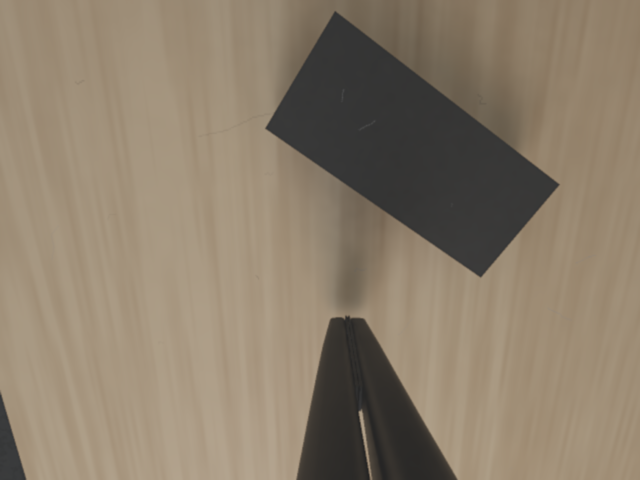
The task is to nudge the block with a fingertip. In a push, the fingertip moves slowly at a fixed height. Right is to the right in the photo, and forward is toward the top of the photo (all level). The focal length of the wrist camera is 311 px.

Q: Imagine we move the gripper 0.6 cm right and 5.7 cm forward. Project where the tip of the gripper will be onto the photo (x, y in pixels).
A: (368, 164)

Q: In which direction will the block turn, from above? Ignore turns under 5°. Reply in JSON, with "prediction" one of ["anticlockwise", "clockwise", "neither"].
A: {"prediction": "clockwise"}
